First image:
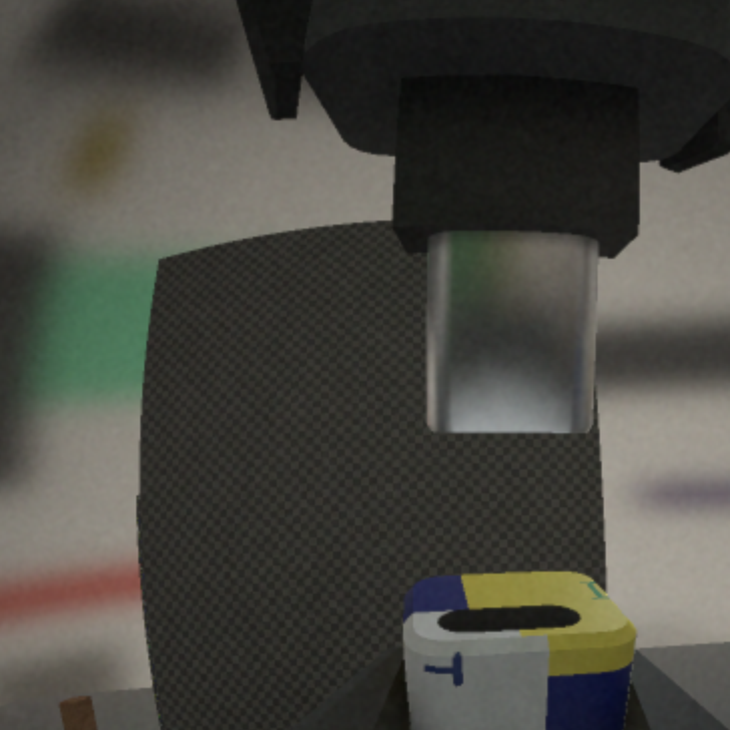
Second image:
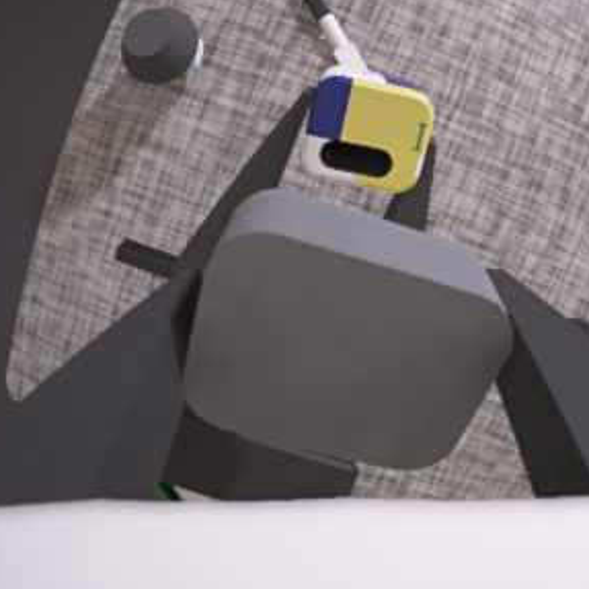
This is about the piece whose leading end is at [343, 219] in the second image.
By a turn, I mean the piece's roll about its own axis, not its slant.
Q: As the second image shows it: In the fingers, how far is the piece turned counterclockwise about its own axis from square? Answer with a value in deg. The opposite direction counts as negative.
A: -18
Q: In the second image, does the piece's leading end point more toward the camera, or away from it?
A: away
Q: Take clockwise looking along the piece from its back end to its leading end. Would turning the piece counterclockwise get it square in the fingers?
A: yes
